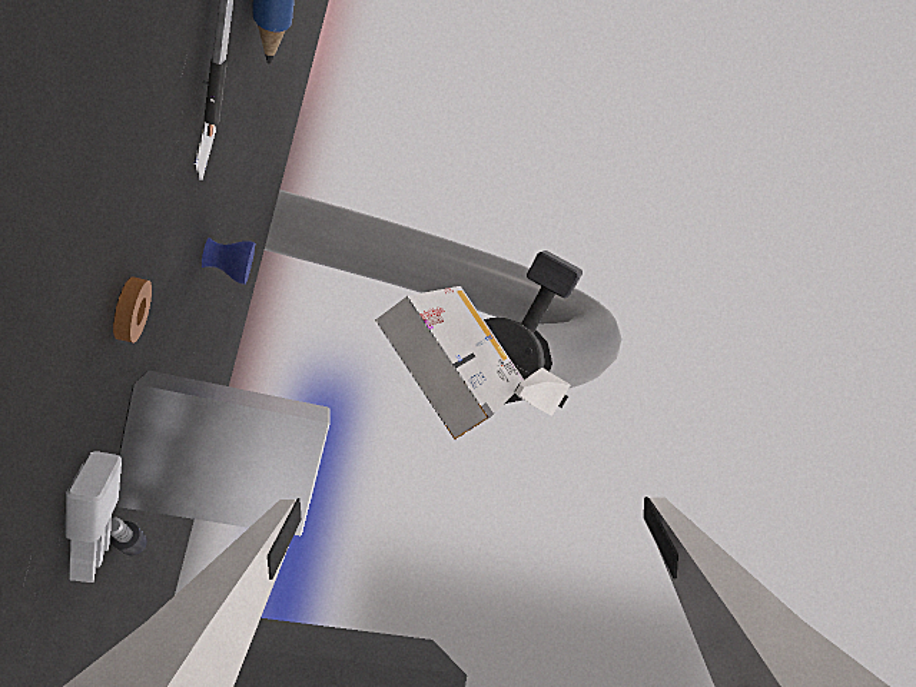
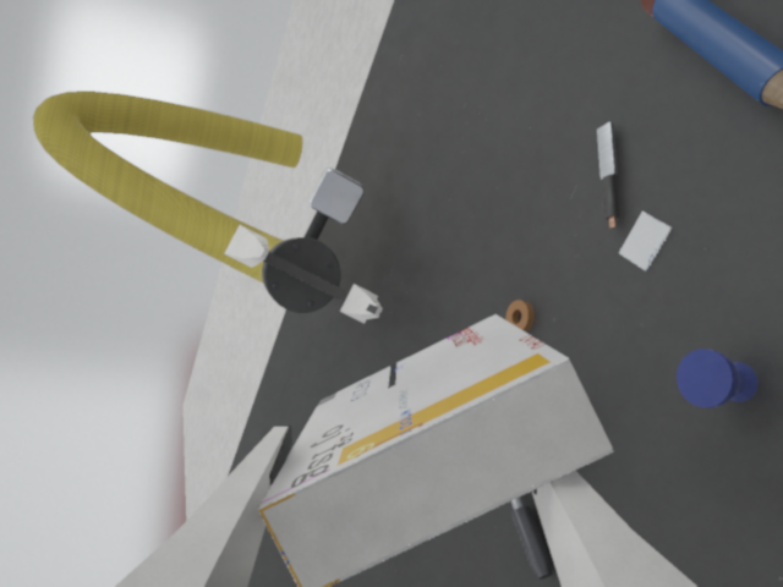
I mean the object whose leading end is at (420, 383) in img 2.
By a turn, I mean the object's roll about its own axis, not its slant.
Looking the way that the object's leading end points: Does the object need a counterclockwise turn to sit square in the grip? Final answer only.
no
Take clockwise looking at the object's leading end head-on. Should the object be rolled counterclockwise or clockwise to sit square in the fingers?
counterclockwise
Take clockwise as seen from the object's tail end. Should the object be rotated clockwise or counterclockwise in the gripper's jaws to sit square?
clockwise
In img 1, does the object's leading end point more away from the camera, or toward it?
toward
